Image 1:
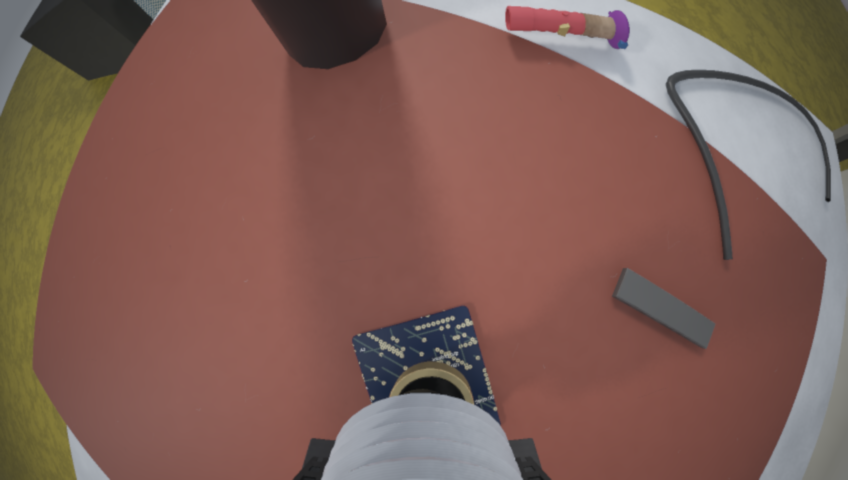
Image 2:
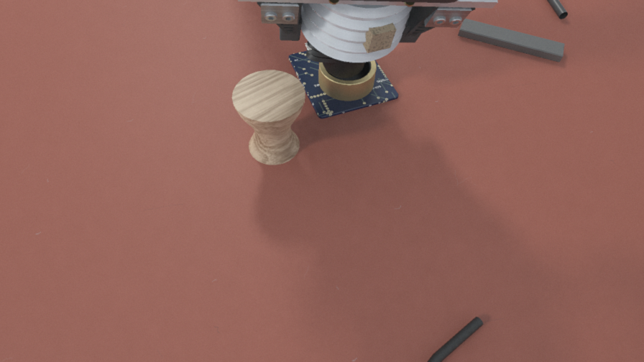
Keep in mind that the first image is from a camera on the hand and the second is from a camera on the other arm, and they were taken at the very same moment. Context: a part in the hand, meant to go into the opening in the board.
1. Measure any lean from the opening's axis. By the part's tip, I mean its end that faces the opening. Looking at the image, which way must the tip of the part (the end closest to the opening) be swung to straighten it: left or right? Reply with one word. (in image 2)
right
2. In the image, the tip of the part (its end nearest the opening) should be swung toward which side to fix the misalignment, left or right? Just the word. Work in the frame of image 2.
right
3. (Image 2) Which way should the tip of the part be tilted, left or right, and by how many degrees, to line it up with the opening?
Right, 5 degrees
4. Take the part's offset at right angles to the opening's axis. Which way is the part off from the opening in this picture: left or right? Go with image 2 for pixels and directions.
left
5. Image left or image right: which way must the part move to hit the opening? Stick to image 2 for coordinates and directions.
Image right
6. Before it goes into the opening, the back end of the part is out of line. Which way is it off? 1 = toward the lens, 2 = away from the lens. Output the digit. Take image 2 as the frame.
1
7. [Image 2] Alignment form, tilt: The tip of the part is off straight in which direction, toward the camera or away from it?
The tip is off straight by 9° away from the camera.
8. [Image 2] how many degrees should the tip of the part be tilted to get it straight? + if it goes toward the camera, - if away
+9°
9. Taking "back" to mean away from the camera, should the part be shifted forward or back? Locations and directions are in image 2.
back
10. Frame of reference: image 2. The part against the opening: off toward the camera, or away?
toward the camera
